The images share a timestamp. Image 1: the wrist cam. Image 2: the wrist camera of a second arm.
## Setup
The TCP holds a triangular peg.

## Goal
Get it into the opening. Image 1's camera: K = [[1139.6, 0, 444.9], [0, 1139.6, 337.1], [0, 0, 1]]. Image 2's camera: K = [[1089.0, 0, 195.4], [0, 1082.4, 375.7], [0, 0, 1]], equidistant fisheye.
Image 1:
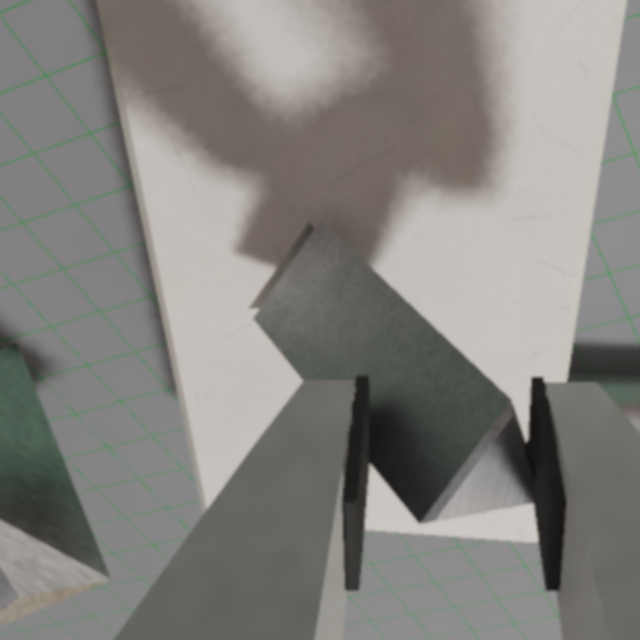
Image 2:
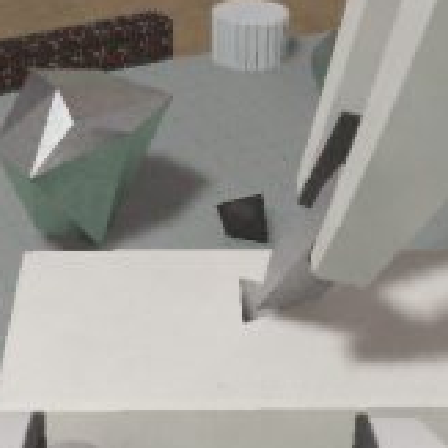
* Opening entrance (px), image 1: (313, 284)
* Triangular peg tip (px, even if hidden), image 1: (309, 281)
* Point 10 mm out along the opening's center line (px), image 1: (301, 340)
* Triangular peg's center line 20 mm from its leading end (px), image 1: (382, 358)
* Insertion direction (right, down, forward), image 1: [0.07, -0.71, 0.70]
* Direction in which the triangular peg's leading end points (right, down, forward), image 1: [-0.49, -0.46, 0.74]
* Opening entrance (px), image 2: (264, 299)
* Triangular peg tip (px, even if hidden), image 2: (280, 288)
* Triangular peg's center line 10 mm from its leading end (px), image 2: (295, 271)
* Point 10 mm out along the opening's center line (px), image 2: (266, 261)
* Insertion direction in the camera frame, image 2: [0.00, 0.76, 0.65]
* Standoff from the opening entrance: 3.0 mm
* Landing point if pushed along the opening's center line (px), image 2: (279, 300)
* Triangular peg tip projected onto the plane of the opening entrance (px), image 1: (313, 265)
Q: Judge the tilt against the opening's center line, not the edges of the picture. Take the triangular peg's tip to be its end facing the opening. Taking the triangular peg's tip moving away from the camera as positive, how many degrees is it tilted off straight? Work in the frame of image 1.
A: 22°
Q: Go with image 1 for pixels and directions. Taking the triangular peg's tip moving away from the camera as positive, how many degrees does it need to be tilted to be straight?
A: -22°
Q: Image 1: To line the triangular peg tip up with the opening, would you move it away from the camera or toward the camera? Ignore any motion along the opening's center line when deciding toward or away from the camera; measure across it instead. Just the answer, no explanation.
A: Away
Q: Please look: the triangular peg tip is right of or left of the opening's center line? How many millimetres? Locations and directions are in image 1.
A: 0.5 mm left
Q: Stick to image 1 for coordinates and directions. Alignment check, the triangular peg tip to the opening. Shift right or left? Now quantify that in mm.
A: 0.5 mm right
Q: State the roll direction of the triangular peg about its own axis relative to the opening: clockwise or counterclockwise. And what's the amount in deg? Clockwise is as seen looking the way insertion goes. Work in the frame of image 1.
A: 13° clockwise
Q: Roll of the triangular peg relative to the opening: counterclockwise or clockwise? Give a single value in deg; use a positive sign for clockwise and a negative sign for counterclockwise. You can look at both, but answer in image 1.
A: +13
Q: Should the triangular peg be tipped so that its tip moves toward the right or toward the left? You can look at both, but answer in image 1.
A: Its tip should move toward the right.
